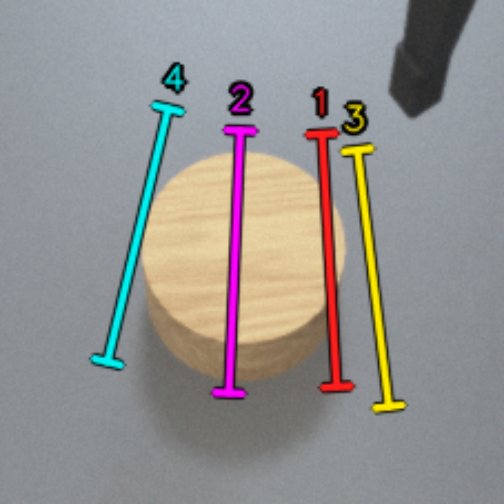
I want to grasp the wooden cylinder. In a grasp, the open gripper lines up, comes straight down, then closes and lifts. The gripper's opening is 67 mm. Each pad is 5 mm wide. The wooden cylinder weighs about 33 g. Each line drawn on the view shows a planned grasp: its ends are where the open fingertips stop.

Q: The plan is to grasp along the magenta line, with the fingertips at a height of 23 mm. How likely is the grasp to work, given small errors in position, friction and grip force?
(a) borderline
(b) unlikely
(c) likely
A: c
